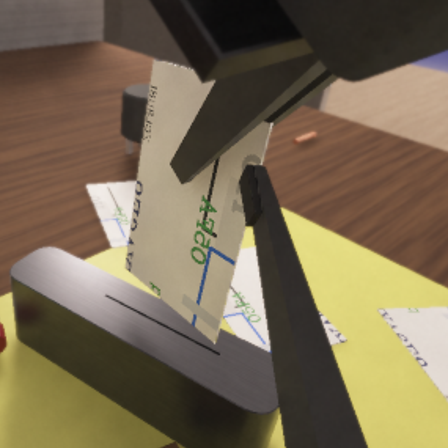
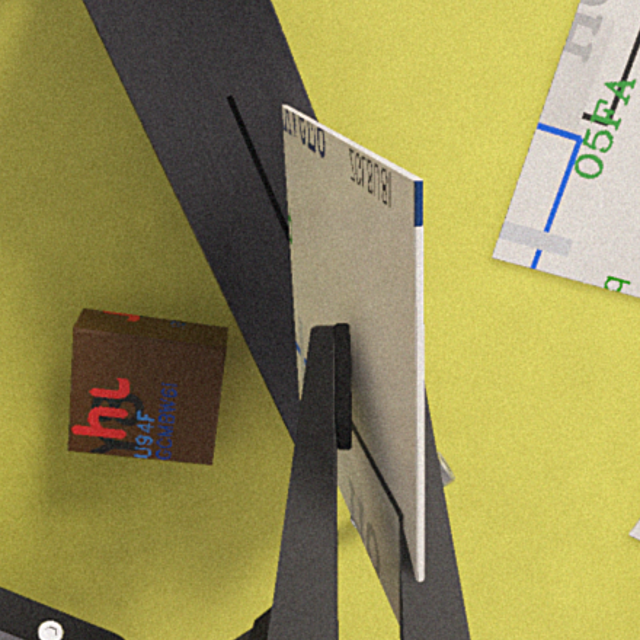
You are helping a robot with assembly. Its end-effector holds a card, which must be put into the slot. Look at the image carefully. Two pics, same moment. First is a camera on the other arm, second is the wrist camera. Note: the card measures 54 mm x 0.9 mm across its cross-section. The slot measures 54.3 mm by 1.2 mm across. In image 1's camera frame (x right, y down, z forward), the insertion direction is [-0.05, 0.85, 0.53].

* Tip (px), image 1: (165, 301)
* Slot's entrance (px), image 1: (158, 322)
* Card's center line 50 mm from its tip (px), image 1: (188, 182)
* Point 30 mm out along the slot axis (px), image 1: (166, 263)
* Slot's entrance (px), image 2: (287, 234)
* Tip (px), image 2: (293, 260)
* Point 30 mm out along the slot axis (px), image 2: (292, 280)
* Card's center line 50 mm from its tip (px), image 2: (348, 343)
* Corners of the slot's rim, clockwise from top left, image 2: (228, 103), (234, 100), (339, 348), (334, 350)
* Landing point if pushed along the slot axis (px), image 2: (291, 243)
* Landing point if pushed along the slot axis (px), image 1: (162, 324)
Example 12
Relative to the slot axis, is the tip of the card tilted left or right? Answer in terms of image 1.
Left
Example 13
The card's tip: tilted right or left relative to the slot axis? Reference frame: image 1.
Left
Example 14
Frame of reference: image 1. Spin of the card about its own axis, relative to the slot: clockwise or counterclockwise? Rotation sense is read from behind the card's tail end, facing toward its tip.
Clockwise
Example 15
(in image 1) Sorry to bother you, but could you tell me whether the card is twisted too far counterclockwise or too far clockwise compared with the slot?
Clockwise
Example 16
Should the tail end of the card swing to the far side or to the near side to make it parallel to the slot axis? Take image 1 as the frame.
Near side
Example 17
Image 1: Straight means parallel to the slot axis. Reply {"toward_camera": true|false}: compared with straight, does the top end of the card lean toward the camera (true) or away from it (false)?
{"toward_camera": false}
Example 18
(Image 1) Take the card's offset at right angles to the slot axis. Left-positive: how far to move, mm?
1.7 mm
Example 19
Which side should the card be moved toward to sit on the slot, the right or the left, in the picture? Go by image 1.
left
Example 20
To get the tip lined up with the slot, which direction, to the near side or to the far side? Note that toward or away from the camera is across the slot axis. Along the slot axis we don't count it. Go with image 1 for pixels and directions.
Far side
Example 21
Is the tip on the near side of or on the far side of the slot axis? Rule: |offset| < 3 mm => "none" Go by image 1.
none
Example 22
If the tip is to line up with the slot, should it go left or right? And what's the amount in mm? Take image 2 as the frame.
Left, 0.6 mm
